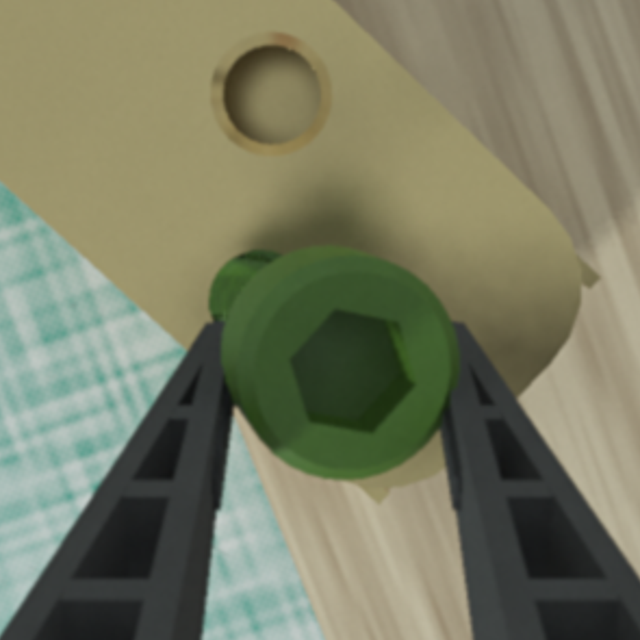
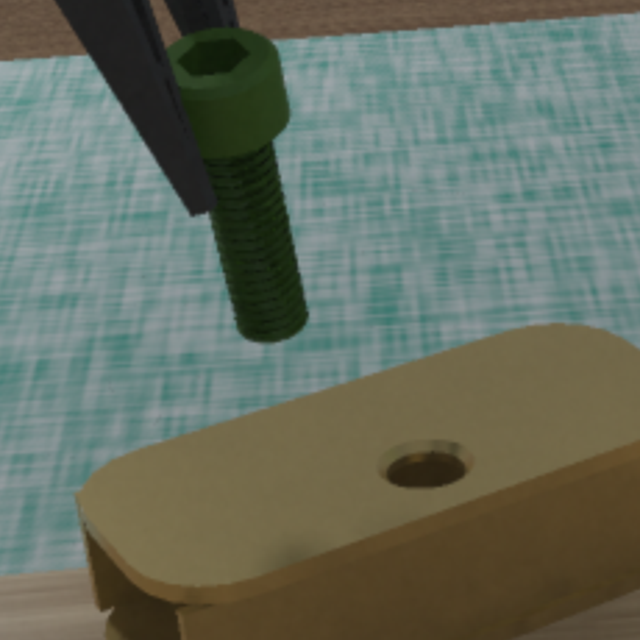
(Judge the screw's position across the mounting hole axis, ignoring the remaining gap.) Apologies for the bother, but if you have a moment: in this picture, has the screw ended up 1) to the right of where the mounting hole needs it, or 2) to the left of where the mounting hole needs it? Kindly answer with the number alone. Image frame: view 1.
2

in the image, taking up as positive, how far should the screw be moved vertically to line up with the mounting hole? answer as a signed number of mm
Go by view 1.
+32 mm

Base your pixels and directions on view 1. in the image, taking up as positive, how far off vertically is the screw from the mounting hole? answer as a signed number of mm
-32 mm

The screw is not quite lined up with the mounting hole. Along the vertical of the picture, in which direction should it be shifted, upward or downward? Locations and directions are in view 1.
Upward

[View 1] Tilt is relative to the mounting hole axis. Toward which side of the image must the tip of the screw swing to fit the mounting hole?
Right

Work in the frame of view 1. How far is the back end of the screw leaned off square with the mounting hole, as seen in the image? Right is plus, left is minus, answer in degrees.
12°

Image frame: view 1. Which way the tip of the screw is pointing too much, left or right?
It points too much to the left.
